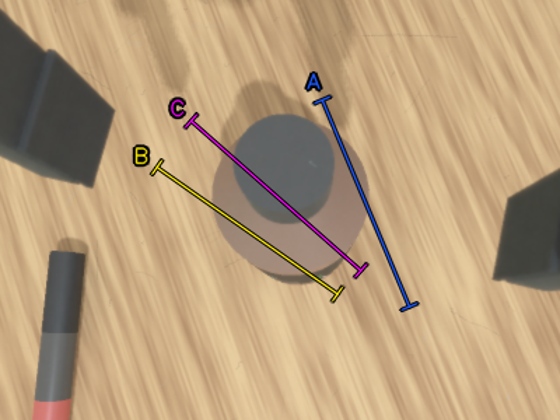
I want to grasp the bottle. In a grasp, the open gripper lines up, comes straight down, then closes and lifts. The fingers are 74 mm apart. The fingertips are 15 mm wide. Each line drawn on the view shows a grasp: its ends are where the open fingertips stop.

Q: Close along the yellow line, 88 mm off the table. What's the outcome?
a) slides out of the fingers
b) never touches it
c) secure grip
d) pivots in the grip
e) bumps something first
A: a
